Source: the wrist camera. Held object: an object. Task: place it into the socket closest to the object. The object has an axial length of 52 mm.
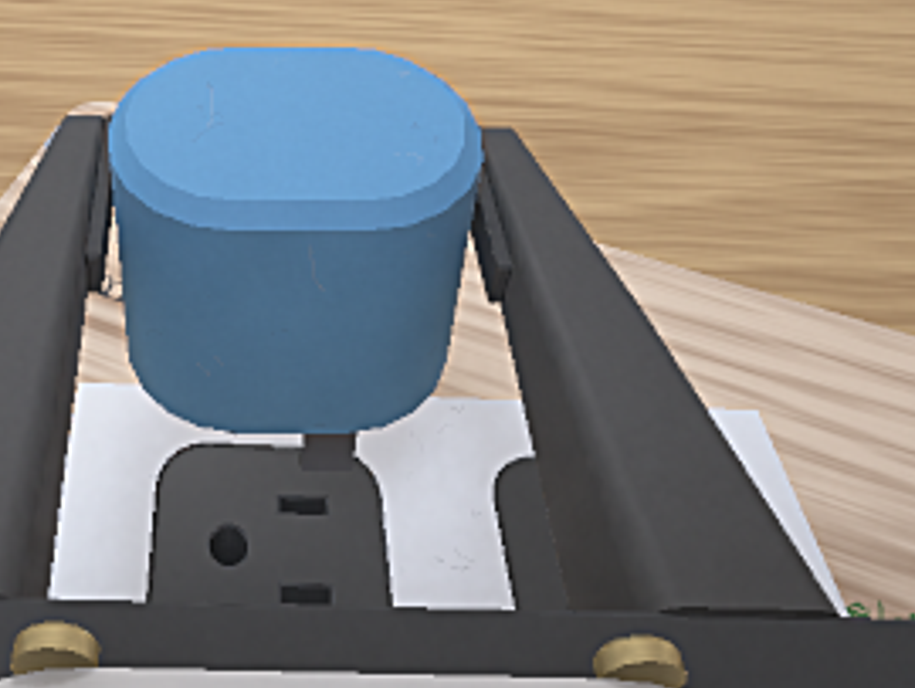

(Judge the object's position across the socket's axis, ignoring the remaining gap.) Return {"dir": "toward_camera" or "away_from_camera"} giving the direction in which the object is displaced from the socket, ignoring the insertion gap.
{"dir": "toward_camera"}
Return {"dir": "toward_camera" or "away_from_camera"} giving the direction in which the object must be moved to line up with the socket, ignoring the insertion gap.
{"dir": "away_from_camera"}
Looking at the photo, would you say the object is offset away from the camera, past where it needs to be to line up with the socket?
No
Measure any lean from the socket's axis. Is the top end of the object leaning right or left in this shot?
Left.
